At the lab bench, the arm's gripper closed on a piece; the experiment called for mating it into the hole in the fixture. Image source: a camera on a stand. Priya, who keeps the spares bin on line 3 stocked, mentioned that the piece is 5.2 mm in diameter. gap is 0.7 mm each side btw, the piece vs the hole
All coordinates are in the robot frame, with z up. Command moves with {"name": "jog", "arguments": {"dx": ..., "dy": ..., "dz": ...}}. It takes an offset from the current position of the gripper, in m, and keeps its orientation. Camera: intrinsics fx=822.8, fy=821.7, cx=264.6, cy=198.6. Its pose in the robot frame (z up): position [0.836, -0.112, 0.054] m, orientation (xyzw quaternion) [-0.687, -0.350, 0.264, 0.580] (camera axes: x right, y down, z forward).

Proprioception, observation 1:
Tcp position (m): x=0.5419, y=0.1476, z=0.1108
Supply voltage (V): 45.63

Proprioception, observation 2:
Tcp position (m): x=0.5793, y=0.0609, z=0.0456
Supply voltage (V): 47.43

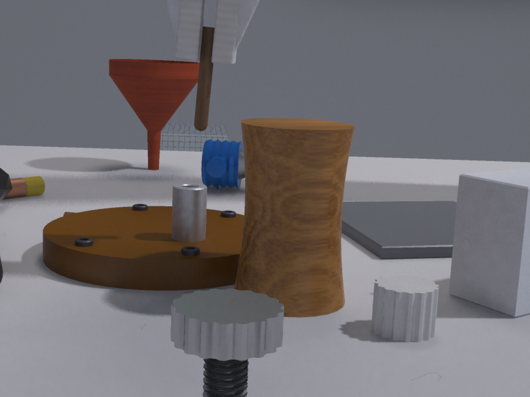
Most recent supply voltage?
47.43 V

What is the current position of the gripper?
x=0.5793, y=0.0609, z=0.0456
